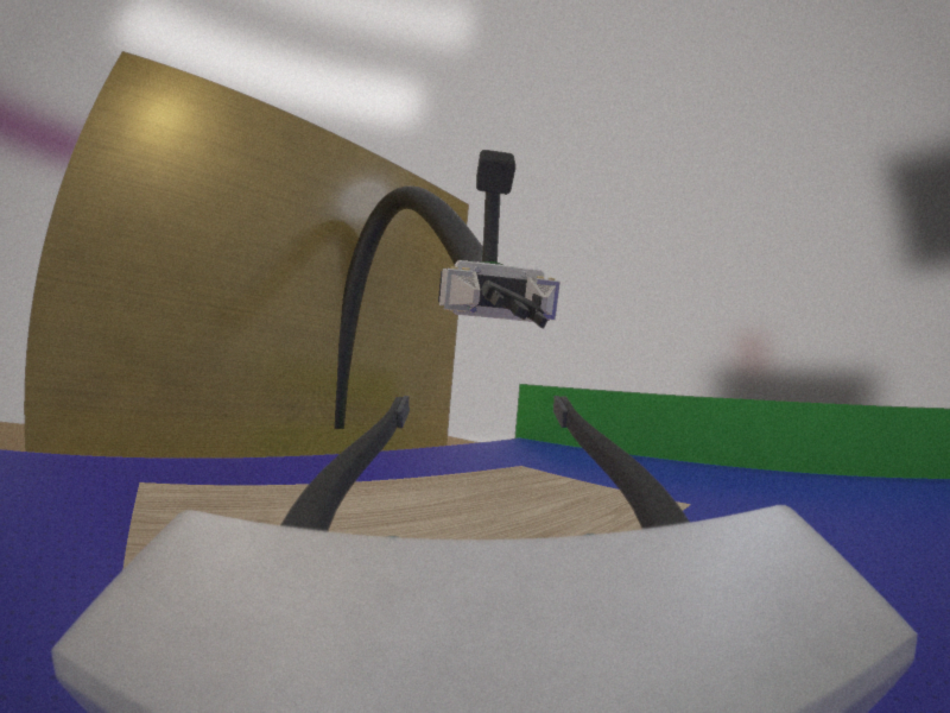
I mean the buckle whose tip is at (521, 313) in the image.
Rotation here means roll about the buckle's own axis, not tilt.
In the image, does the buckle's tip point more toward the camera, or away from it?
toward
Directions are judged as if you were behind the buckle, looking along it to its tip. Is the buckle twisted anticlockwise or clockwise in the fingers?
anticlockwise
